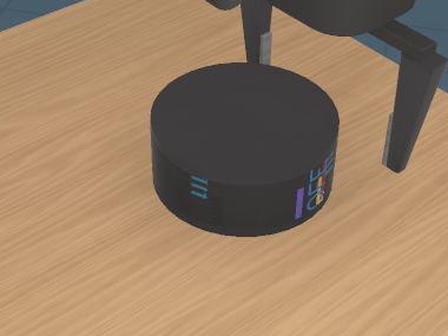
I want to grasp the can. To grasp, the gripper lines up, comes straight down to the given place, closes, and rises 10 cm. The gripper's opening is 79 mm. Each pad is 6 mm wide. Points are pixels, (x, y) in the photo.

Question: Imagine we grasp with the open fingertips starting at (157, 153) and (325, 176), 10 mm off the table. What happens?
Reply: A finger hits the can on the way in.
